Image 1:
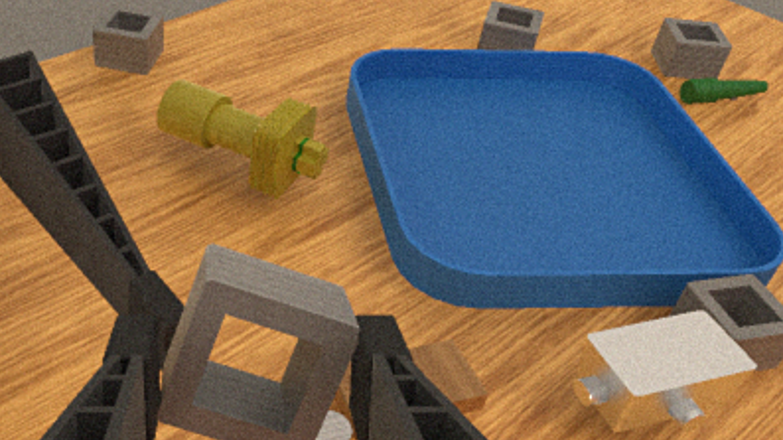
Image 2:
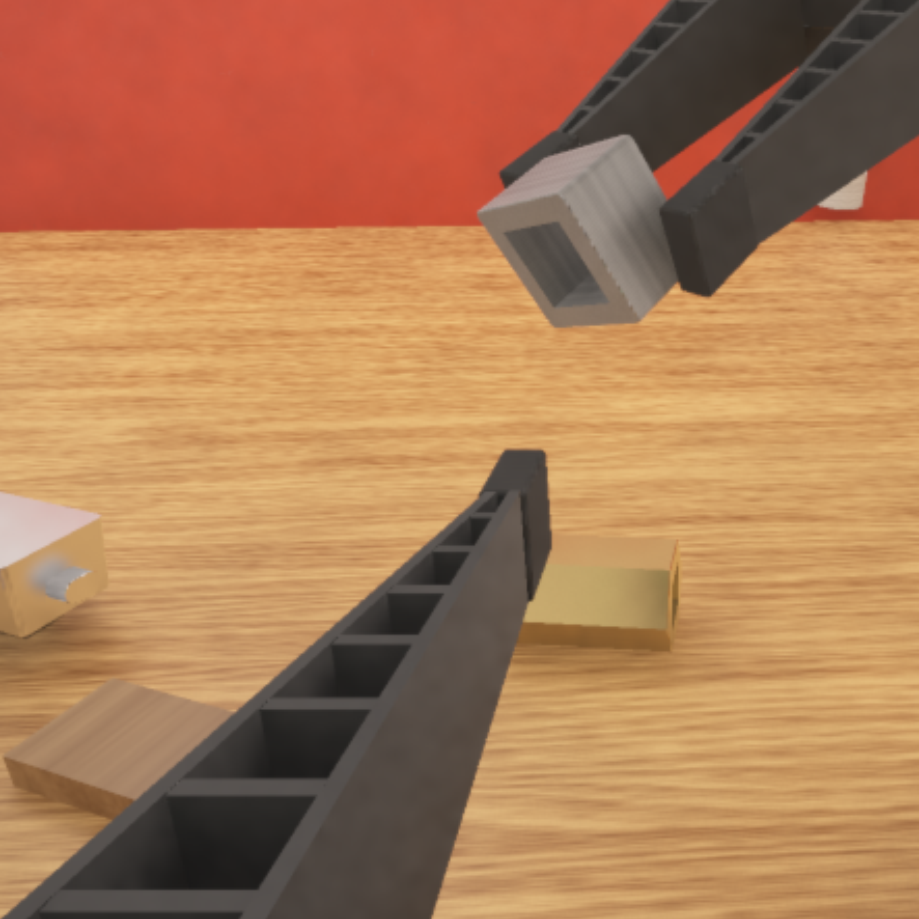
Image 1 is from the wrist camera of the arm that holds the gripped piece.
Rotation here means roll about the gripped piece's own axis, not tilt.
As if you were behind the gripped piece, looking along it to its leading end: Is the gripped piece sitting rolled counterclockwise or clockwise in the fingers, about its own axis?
clockwise

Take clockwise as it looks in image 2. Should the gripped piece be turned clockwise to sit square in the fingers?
yes

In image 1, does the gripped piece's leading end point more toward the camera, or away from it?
away

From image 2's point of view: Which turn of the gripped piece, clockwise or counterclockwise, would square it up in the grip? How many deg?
clockwise, 20°
